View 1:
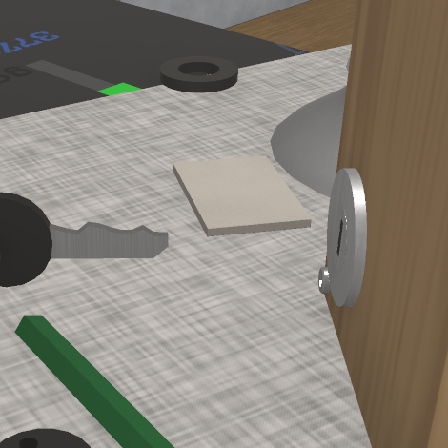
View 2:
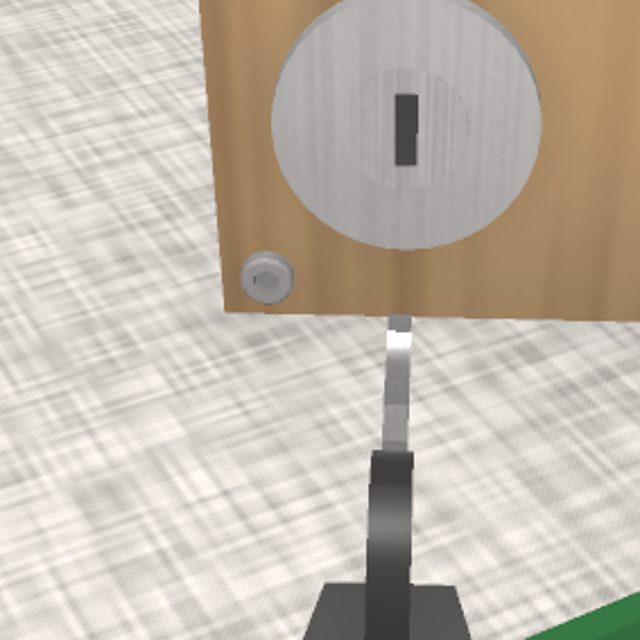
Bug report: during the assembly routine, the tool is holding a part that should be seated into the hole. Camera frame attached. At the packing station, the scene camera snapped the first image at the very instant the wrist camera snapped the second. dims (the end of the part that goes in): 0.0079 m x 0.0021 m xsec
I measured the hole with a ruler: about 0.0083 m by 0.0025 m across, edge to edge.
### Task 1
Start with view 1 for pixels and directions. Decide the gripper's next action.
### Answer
It's lined up and straight, so guide it straight in.
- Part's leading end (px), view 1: (167, 239)
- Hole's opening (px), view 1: (340, 238)
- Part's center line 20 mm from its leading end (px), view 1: (73, 240)
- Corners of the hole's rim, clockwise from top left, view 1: (341, 217), (343, 223), (338, 258), (336, 252)
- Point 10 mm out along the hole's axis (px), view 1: (292, 238)
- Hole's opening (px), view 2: (406, 130)
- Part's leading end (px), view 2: (399, 325)
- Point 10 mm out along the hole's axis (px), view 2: (404, 178)
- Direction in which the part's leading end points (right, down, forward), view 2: [0.02, -0.72, 0.69]
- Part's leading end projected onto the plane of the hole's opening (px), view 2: (407, 130)
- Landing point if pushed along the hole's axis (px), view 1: (340, 238)
